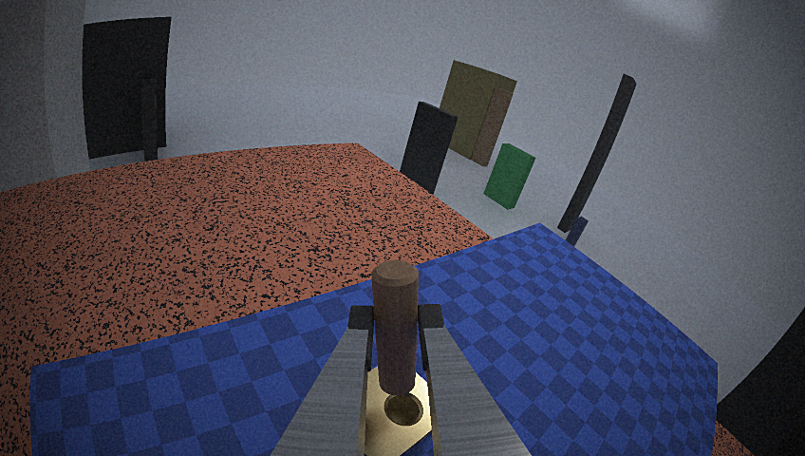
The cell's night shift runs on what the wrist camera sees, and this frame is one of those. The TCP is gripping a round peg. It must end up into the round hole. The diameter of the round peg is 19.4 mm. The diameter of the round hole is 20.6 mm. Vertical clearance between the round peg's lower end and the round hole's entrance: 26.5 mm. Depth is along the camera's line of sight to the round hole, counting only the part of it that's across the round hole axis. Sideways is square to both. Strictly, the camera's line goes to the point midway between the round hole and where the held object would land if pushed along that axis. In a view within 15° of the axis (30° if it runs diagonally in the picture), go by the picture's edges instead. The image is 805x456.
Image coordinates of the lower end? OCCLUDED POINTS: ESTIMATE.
(397, 383)

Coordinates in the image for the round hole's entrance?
(403, 408)

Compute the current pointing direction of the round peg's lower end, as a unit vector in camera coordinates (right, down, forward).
[0.00, 0.92, 0.40]

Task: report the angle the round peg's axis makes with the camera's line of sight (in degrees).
39°

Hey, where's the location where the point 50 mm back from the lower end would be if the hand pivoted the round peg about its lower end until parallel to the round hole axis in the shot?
(424, 326)

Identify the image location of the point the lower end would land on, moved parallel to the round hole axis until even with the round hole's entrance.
(387, 404)

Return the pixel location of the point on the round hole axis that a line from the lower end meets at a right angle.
(416, 387)

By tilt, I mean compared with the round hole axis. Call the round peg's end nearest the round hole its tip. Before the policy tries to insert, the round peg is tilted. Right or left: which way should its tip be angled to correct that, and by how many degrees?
Left, 16 degrees

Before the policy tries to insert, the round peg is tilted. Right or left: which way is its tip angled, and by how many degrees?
Right, 16 degrees

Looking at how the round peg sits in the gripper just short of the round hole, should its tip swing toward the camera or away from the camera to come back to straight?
Its tip should swing 2° away from the camera.

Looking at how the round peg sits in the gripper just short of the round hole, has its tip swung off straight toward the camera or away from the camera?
Its tip has swung 2° toward the camera.
